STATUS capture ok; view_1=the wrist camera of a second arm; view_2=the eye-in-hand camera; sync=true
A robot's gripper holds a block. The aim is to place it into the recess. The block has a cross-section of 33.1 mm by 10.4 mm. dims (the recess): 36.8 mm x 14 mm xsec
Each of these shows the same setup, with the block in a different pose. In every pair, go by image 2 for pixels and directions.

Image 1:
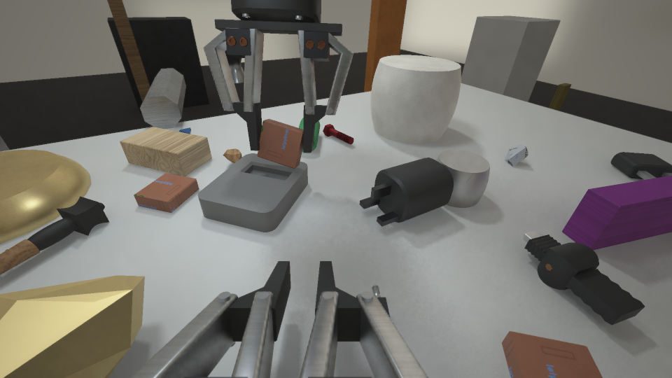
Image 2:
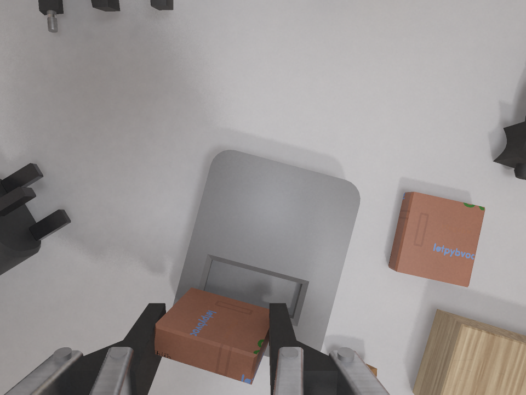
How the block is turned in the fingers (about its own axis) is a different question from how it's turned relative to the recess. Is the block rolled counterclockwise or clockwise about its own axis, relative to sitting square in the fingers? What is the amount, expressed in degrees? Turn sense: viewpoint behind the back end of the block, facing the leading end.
Clockwise, 11°
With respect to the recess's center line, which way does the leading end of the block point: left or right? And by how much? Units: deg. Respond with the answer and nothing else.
Right, 13°
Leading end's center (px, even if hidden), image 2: (231, 310)

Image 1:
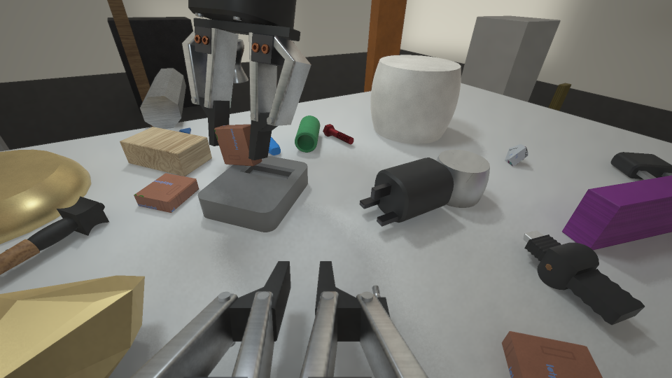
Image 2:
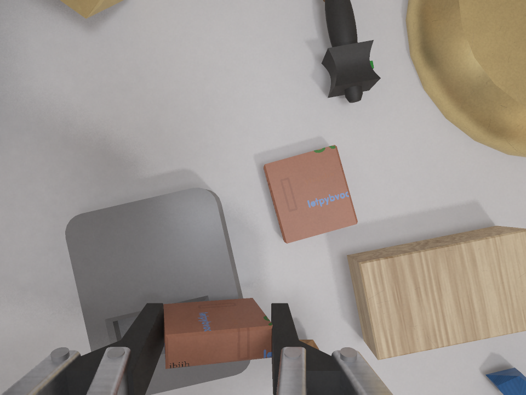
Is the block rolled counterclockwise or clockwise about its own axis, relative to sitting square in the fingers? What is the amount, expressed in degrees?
0°
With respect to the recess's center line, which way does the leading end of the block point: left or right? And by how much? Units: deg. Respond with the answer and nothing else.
Left, 14°
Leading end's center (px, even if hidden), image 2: (208, 313)

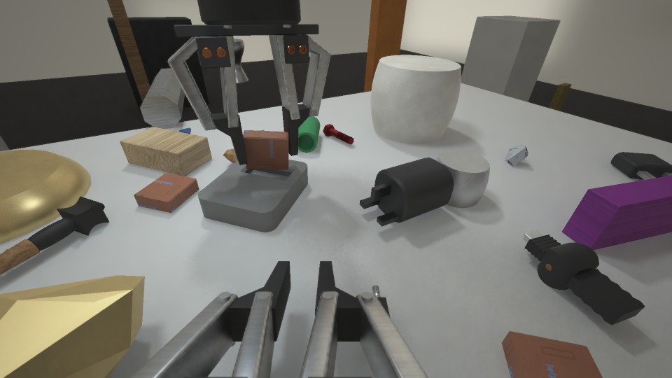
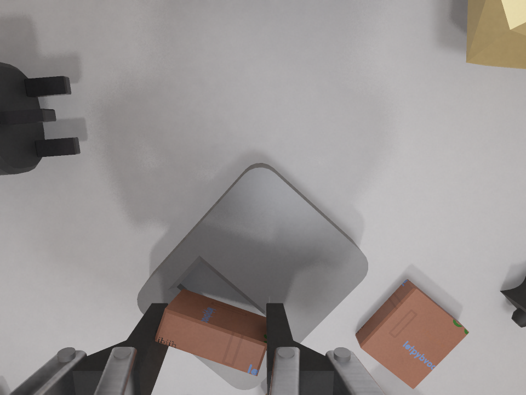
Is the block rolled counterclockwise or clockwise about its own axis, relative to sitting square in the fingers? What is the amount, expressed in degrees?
Clockwise, 19°
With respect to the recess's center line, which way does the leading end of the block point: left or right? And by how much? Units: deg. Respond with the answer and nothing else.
Right, 2°
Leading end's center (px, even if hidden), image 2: (220, 315)

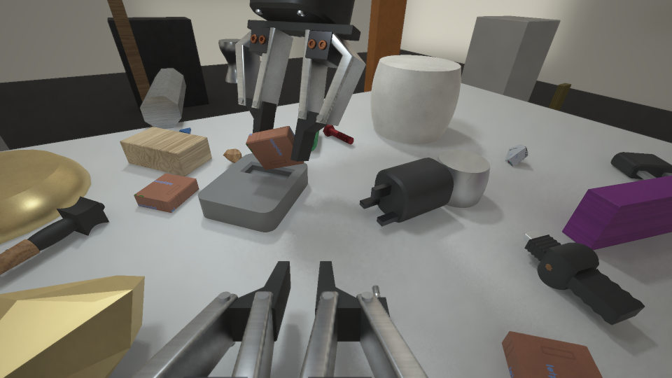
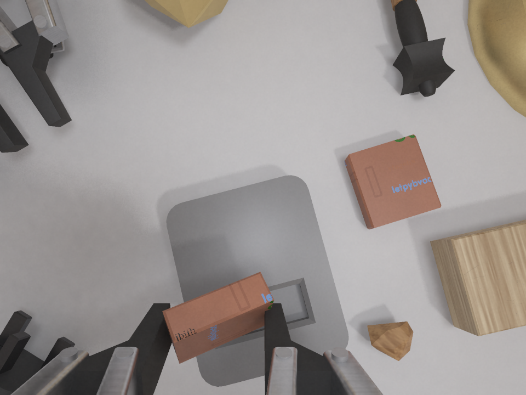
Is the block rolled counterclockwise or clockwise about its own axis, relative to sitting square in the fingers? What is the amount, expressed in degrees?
Counterclockwise, 25°
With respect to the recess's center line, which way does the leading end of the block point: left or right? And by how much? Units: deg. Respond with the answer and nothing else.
Left, 8°
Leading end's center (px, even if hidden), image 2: (217, 331)
